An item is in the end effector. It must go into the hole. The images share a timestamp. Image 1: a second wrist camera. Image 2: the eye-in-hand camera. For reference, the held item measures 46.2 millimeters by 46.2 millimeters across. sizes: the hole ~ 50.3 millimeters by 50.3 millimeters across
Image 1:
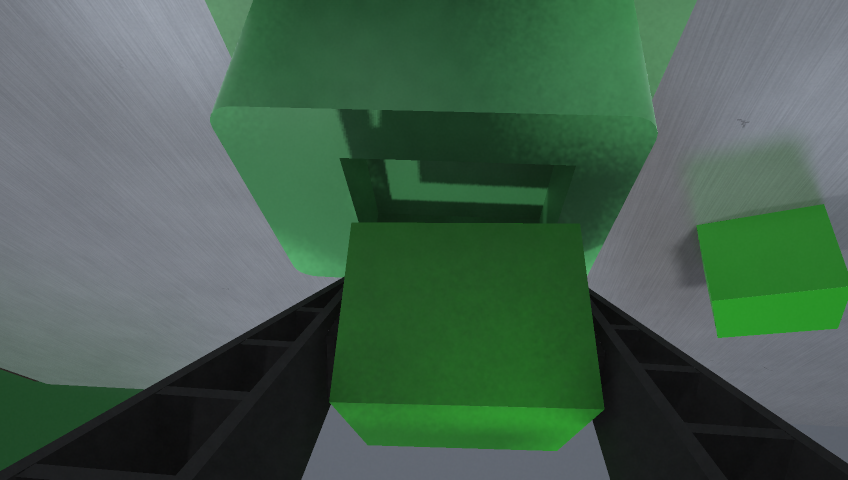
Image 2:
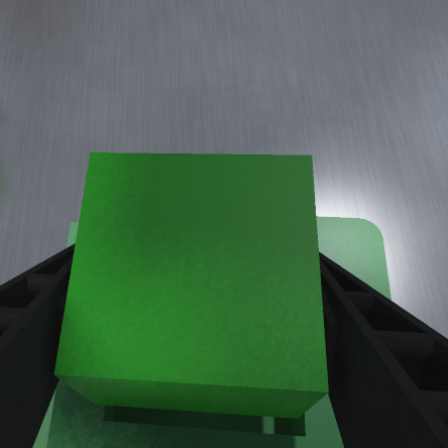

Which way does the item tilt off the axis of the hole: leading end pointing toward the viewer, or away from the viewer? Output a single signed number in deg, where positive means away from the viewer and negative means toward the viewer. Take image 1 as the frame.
0

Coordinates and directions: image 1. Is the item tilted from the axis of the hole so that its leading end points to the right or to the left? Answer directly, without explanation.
left

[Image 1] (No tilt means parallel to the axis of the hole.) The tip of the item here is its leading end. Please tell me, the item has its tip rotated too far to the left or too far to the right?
Too far to the left.
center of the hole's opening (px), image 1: [455, 223]
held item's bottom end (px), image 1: [462, 273]
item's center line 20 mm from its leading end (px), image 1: [462, 354]
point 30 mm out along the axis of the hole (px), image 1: [448, 336]
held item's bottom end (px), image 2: [198, 312]
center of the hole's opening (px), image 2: [206, 328]
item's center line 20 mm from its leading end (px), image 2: [195, 285]
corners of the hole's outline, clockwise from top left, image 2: [124, 239], [296, 248], [305, 436], [103, 420]
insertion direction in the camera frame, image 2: [0.05, 0.47, 0.88]
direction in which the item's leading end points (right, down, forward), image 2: [0.09, 0.47, 0.88]
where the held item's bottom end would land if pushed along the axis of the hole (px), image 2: [197, 327]
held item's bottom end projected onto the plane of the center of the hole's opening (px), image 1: [464, 224]
